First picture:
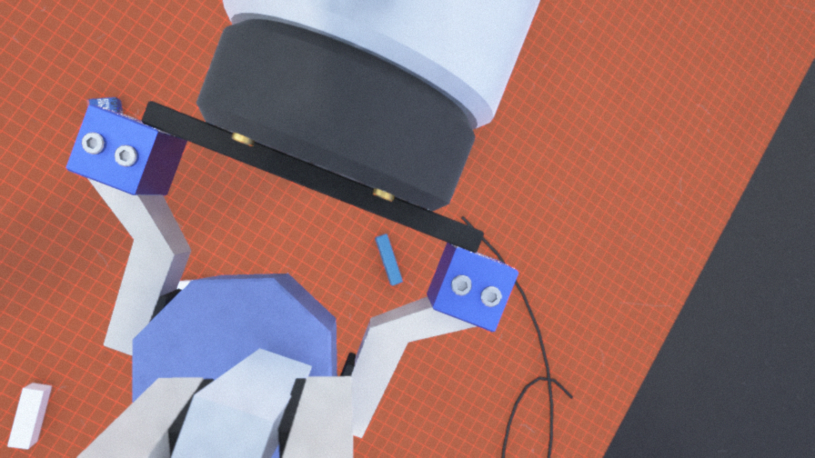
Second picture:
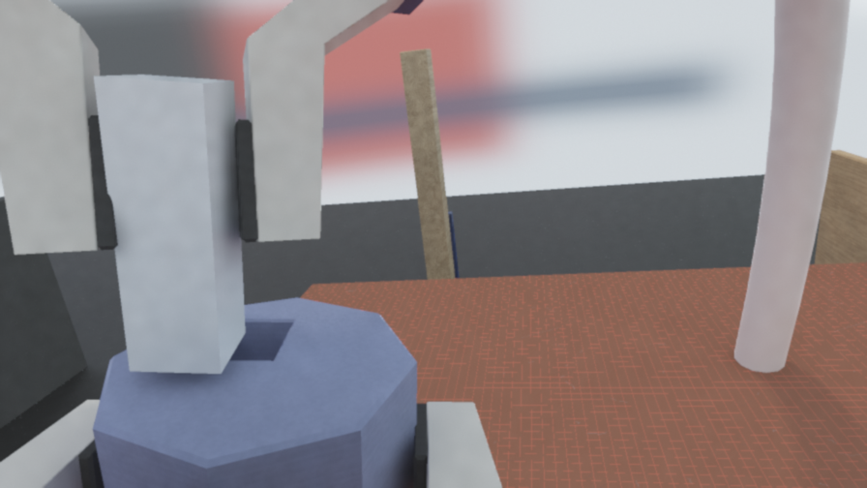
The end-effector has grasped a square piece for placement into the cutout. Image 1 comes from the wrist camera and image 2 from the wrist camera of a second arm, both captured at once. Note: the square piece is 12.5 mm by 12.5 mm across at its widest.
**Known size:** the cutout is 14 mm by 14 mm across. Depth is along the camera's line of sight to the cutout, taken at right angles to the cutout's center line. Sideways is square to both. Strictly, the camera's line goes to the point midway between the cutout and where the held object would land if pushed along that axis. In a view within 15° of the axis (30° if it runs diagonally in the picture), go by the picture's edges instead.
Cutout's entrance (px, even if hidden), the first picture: (244, 411)
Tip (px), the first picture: (276, 383)
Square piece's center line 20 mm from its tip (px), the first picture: (253, 409)
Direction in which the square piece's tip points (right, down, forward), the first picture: [-0.04, 0.06, 1.00]
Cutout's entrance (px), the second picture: (242, 338)
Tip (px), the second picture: (191, 350)
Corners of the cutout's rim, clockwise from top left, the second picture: (215, 319), (293, 320), (272, 359), (183, 358)
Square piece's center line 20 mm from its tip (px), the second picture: (181, 224)
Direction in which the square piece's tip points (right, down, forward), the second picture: [-0.07, 0.95, 0.31]
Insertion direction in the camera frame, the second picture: [-0.02, 0.95, 0.31]
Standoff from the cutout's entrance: 2.7 mm
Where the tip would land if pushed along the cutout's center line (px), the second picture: (194, 365)
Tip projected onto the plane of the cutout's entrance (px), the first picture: (278, 380)
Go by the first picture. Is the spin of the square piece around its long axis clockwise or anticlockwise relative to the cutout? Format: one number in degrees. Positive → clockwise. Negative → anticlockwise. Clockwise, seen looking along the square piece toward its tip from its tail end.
-2
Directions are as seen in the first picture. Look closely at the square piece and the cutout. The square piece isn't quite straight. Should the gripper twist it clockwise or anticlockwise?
clockwise
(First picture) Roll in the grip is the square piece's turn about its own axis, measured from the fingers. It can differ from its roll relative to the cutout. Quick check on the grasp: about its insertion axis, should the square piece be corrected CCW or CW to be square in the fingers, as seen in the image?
CCW
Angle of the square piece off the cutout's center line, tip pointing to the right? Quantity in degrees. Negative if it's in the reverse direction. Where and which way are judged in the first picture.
2
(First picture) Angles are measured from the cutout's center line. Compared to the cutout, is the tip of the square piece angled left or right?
Right.
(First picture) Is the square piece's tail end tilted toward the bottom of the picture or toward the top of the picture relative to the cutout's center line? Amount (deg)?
1 degree up
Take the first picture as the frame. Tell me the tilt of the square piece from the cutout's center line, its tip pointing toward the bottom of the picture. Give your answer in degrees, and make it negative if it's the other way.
1
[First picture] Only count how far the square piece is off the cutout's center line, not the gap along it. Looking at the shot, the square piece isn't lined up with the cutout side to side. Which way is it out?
Right
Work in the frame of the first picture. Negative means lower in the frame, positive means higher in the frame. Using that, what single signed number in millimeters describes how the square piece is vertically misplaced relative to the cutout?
+6.9 mm
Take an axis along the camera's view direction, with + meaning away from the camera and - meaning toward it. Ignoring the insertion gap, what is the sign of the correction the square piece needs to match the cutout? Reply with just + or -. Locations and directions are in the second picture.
+
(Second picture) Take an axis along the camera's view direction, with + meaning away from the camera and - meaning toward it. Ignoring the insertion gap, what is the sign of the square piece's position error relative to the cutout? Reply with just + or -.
-
